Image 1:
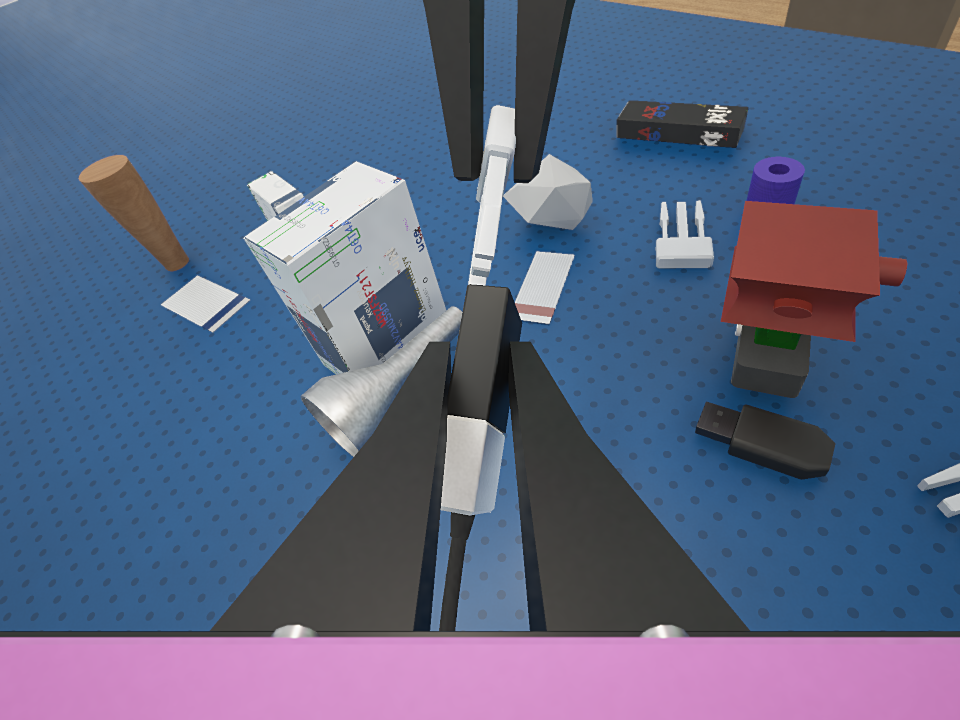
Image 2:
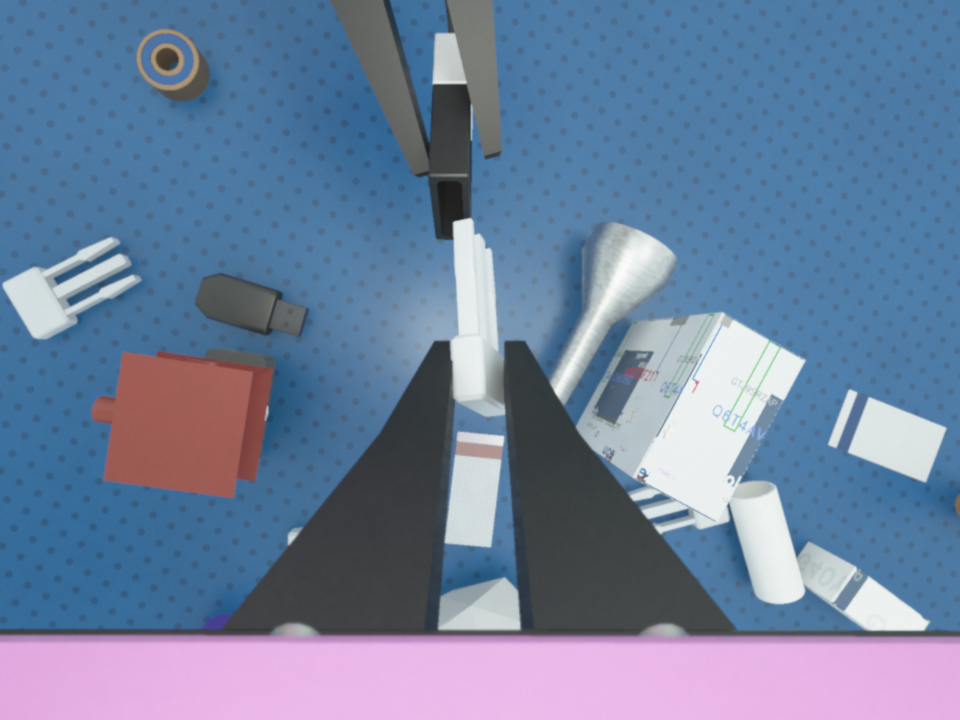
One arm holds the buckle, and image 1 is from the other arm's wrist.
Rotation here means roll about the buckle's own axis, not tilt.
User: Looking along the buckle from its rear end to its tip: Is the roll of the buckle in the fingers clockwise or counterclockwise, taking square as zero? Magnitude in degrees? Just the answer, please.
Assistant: 17 deg counterclockwise
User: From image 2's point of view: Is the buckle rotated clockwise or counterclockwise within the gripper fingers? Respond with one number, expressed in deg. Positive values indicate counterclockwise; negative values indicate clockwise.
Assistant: +17
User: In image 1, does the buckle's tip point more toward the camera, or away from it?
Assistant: Toward
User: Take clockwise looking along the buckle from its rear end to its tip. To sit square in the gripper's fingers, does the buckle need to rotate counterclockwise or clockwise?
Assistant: Clockwise
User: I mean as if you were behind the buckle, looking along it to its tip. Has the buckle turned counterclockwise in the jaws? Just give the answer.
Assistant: Yes
